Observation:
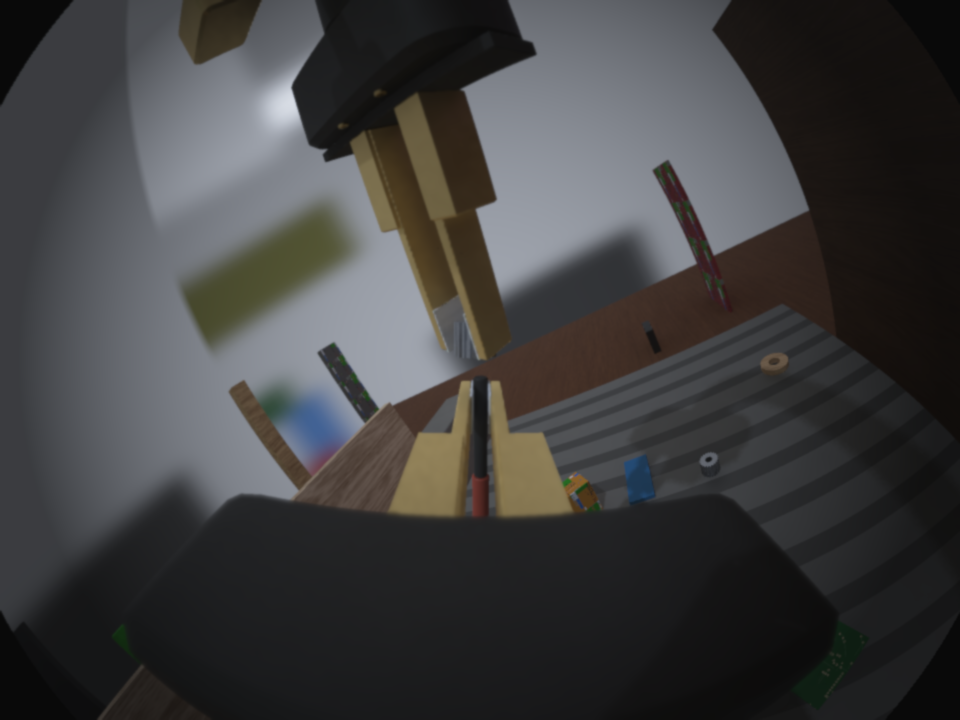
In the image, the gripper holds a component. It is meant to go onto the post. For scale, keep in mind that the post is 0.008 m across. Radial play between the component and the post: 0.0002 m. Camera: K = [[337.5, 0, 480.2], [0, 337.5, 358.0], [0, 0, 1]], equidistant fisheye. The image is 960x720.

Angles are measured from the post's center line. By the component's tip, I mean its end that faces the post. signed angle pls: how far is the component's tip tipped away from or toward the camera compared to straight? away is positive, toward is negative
-5.4°
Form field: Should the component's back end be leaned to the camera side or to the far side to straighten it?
The back end should be leaned 5.4° to the camera side.
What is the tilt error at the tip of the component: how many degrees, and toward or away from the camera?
5.4° toward the camera
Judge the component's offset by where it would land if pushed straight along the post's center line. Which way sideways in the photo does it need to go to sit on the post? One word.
right
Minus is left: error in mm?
-2.8 mm
